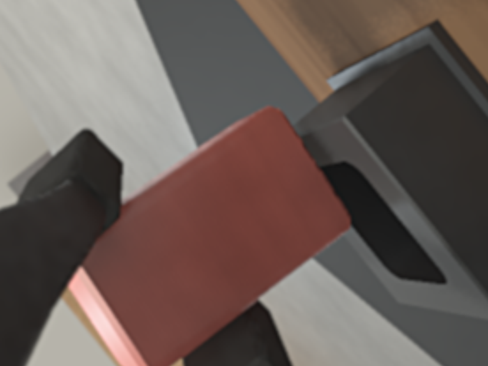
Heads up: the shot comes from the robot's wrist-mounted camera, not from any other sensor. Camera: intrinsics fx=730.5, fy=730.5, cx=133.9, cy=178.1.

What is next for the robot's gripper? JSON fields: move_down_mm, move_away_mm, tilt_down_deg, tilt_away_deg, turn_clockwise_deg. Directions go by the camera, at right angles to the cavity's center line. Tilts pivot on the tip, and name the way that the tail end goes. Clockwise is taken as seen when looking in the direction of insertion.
{"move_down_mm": 14.0, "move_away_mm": -2.1, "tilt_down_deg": 4, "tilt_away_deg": 8, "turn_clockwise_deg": -2}
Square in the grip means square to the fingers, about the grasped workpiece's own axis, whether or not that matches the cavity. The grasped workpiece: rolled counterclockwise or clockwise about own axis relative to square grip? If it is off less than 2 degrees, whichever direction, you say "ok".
Counterclockwise
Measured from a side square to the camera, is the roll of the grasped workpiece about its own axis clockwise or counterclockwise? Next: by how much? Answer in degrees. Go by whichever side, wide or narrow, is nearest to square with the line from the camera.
Clockwise, 9 degrees
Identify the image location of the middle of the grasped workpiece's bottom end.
(293, 170)
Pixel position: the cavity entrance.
(374, 223)
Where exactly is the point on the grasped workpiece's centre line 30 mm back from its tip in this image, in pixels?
(140, 280)
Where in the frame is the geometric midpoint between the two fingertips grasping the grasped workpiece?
(152, 251)
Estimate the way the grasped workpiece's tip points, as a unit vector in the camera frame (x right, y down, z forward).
[0.80, -0.53, 0.27]
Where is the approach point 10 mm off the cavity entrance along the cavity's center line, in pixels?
(326, 266)
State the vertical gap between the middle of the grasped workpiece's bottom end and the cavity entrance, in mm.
3 mm
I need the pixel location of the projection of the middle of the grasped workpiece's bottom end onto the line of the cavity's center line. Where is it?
(360, 235)
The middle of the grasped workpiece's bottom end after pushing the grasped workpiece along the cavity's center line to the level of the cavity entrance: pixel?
(306, 159)
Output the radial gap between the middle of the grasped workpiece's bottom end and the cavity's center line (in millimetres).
14 mm
